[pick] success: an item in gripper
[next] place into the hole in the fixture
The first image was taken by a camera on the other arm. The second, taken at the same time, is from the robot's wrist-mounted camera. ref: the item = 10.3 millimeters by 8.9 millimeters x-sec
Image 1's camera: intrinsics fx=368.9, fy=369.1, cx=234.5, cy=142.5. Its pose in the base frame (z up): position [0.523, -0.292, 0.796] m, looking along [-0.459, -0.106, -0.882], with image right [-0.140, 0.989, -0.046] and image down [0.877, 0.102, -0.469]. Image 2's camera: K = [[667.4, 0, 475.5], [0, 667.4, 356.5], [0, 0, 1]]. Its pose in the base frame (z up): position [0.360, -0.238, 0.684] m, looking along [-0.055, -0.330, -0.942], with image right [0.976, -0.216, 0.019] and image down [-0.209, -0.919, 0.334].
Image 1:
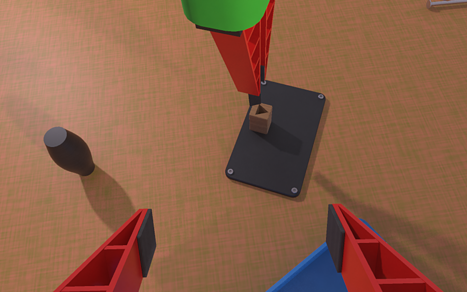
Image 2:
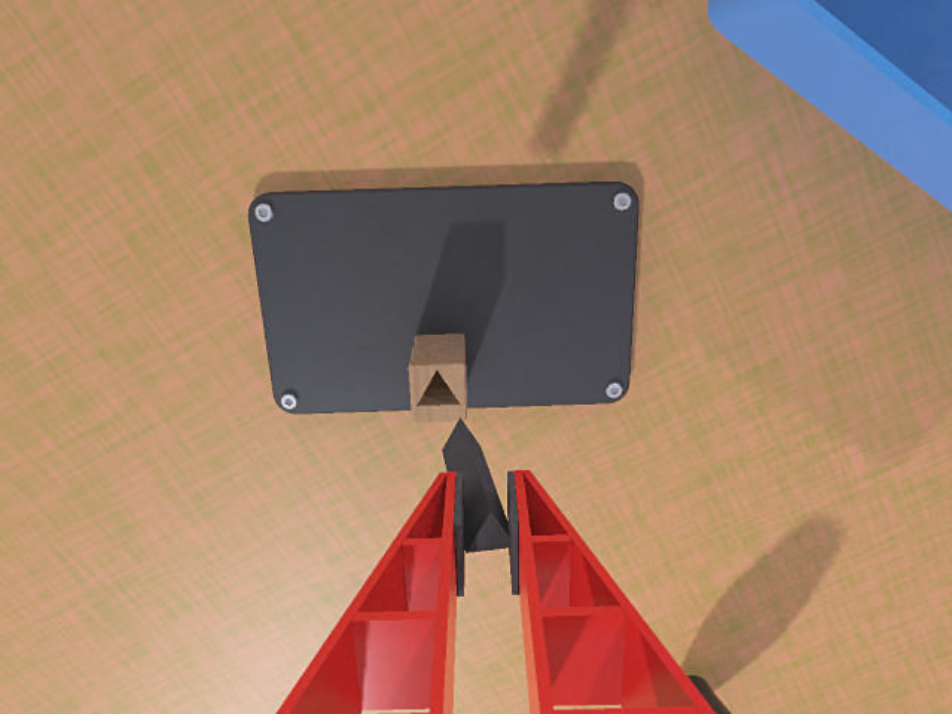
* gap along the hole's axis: 21 mm
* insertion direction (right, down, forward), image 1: [0.05, 0.47, 0.88]
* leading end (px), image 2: (461, 437)
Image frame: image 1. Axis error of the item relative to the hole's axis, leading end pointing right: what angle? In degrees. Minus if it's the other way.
2
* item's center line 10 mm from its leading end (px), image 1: (254, 96)
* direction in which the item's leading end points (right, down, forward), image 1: [0.09, 0.35, 0.93]
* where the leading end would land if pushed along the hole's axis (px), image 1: (254, 114)
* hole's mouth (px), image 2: (438, 393)
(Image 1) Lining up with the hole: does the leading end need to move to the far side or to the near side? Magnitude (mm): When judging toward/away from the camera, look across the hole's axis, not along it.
5 mm to the far side
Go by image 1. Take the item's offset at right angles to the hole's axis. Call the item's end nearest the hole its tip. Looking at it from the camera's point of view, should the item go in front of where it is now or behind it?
behind
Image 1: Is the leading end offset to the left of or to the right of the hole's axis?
left
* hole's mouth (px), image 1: (260, 110)
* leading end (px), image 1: (254, 102)
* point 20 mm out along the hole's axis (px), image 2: (435, 423)
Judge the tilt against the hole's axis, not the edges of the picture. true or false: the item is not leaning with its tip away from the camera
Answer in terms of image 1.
false
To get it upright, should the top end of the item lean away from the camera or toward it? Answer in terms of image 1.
away
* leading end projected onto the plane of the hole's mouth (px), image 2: (461, 405)
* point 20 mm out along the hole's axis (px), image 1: (261, 97)
